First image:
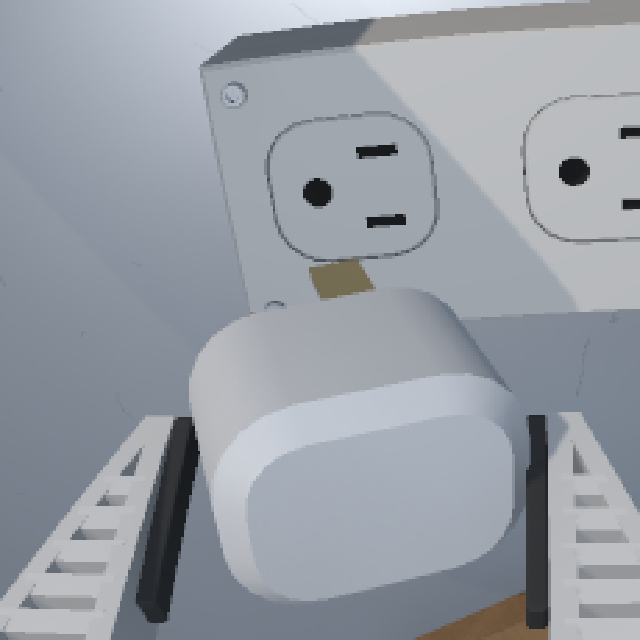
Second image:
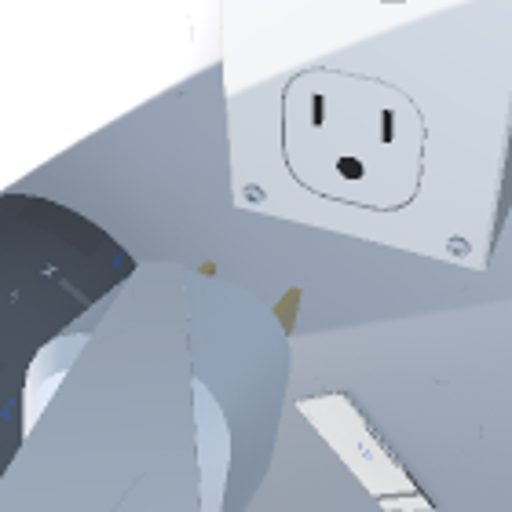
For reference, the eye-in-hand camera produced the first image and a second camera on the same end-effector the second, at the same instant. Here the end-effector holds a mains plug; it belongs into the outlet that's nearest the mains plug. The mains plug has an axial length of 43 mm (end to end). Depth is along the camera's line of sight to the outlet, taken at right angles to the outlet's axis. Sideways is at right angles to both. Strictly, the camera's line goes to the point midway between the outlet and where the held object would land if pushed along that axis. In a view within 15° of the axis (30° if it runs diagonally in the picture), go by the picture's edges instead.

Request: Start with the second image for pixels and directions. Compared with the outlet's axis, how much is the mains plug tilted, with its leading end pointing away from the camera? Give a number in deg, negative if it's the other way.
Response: 21

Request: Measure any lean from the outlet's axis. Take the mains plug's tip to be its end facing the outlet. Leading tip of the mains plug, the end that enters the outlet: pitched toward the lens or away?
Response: Away
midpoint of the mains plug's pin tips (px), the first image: (299, 318)
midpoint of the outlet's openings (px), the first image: (351, 189)
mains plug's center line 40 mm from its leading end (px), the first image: (376, 493)
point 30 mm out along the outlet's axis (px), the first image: (321, 258)
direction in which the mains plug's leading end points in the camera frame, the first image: [-0.37, -0.57, 0.73]
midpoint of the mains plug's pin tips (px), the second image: (245, 325)
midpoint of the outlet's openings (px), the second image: (351, 142)
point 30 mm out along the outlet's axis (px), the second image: (285, 247)
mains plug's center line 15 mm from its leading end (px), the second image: (205, 371)
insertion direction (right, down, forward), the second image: [0.35, -0.77, 0.53]
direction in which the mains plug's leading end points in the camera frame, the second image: [0.28, -0.52, 0.81]
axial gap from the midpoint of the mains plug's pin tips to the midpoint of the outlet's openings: 47.4 mm
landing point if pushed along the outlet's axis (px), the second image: (356, 143)
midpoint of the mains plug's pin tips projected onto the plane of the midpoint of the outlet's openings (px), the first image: (352, 194)

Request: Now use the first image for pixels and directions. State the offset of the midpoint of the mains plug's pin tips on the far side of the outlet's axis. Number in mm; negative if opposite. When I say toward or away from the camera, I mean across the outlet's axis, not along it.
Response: 0.9

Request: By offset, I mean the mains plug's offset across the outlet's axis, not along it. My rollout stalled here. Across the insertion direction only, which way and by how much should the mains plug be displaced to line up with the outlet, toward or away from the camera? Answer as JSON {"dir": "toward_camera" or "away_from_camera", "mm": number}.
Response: {"dir": "toward_camera", "mm": 0.9}
